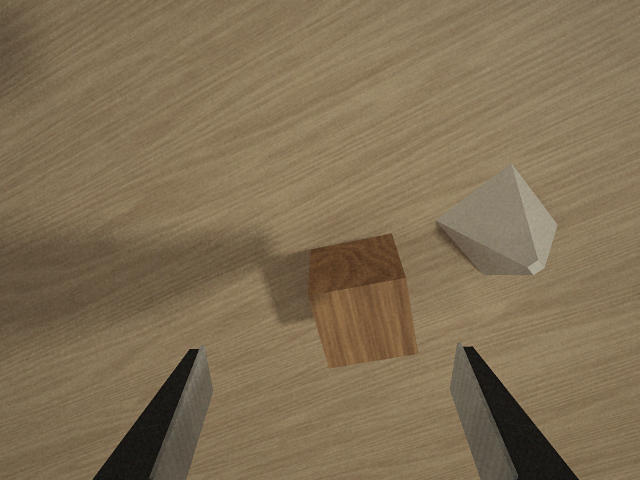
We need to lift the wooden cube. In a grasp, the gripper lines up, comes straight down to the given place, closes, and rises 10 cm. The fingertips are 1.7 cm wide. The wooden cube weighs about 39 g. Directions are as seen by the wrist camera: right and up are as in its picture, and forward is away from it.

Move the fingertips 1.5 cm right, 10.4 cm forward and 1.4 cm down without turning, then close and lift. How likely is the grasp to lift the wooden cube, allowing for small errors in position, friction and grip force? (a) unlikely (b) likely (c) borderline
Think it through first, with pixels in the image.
Open fingertips: (290, 334) and (418, 333)
Their height above the table: 0.9 cm
Way in: clear.
The fingers overlap it by 3.1 cm from their tips.
They meet a corner or a slope.
That's too steep for friction to hold.
Answer: a

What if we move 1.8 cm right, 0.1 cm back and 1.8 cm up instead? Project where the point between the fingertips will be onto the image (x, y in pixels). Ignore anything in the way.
(395, 300)
